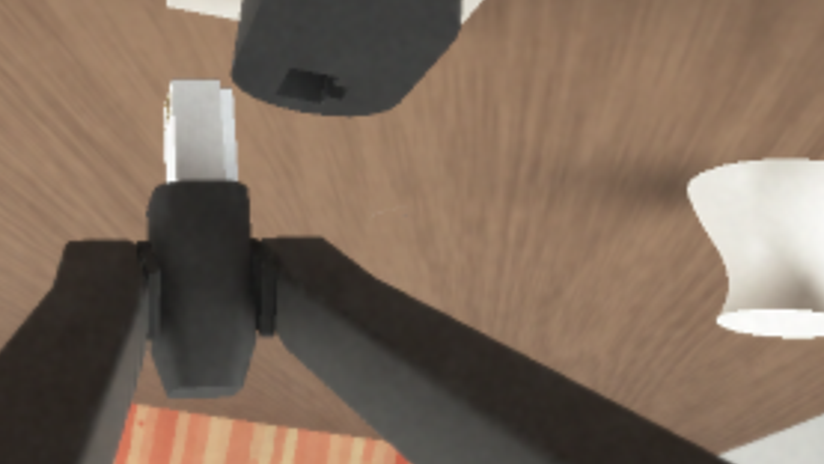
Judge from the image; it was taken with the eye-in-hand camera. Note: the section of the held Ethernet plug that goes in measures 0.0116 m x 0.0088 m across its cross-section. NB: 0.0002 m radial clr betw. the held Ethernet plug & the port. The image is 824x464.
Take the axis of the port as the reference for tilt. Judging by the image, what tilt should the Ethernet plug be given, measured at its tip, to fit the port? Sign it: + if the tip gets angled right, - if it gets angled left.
12°
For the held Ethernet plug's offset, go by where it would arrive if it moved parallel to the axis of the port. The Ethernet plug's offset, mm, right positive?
-15.8 mm
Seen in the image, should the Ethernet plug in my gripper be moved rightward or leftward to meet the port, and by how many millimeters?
Rightward, 15.8 mm
